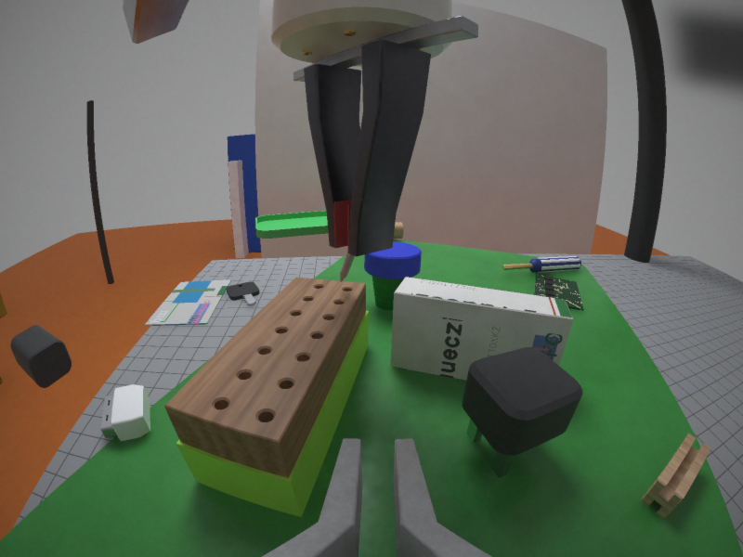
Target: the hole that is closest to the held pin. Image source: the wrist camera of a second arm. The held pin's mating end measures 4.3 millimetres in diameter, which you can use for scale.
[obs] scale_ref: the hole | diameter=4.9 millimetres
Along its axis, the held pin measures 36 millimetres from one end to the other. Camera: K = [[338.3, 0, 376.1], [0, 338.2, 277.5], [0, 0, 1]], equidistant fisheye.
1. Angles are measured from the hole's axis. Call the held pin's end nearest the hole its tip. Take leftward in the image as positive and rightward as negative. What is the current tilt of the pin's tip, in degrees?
16.4°
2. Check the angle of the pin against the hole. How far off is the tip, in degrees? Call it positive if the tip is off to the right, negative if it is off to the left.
-16.4°
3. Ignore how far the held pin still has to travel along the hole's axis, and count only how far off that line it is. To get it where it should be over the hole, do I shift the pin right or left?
right
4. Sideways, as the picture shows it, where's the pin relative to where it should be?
Too far left
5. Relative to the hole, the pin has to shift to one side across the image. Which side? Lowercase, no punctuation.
right
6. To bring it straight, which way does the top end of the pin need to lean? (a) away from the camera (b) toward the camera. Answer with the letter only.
a
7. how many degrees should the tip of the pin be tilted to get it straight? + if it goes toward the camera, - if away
+19.5°
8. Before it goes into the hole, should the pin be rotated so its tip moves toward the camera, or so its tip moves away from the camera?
It should be rotated so its tip moves toward the camera.
